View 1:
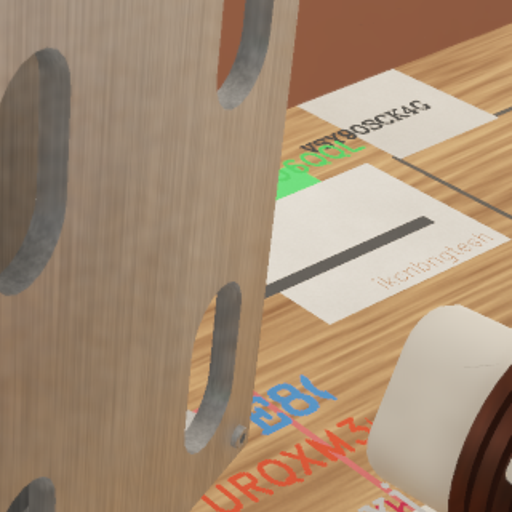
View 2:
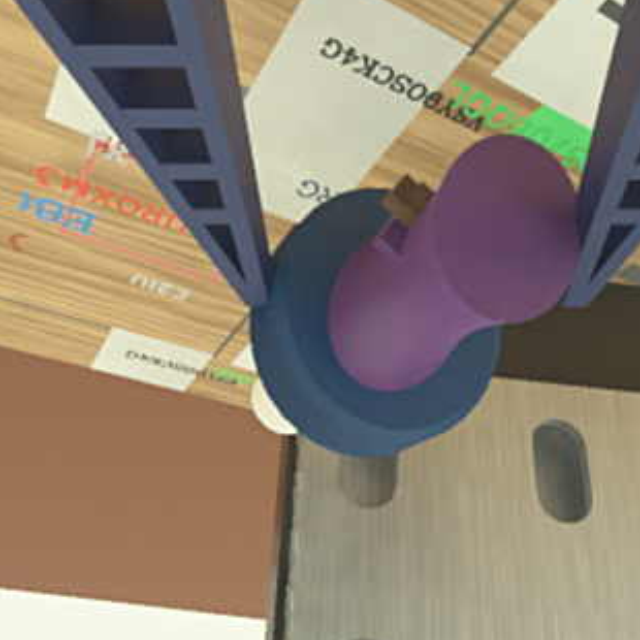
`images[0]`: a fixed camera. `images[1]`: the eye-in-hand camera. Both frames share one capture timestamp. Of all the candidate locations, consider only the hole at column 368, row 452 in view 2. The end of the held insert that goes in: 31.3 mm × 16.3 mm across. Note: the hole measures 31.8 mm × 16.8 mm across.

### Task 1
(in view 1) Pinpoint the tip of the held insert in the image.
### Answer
[416, 389]
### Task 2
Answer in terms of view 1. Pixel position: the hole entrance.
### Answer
[213, 369]
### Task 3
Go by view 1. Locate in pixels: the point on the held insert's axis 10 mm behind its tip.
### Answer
[467, 416]
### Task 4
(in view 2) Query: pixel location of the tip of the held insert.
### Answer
[297, 380]
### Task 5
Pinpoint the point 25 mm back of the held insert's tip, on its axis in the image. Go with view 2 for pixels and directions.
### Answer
[345, 345]
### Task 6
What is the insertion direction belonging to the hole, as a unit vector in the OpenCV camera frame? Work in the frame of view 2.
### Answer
[-0.20, 0.49, 0.85]
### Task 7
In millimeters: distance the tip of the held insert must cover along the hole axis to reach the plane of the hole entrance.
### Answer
25.2 mm
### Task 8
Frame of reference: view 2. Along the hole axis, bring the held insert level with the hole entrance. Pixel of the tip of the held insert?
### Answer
[288, 422]
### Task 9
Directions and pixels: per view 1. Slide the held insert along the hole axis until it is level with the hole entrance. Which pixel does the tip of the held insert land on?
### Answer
[270, 335]
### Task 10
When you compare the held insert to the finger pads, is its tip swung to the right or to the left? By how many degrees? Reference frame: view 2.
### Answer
31.1° left
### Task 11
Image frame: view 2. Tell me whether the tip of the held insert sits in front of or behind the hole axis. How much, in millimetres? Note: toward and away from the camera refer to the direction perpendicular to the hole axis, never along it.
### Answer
1.0 mm behind
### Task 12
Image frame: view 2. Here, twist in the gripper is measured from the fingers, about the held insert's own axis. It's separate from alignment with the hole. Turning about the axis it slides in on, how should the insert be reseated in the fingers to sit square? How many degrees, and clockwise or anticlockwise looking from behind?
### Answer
30.9 degrees anticlockwise
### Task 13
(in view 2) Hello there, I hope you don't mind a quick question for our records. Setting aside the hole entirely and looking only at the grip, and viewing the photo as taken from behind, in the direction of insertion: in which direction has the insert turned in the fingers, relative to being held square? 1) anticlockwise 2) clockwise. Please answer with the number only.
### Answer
2
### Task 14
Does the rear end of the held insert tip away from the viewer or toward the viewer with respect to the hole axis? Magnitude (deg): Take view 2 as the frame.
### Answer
1.0° toward
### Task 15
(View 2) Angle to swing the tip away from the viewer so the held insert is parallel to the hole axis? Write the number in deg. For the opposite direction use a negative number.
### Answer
-1.0
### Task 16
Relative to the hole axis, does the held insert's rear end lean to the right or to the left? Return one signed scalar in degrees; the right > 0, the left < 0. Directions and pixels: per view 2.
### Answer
20.3
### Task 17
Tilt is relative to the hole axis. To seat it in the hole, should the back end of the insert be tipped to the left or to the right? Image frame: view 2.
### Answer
left
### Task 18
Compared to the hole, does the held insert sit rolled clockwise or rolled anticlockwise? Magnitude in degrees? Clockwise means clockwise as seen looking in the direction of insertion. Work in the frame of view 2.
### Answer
27.9° clockwise
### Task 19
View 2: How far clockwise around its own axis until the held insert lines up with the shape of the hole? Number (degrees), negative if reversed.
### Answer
-27.9
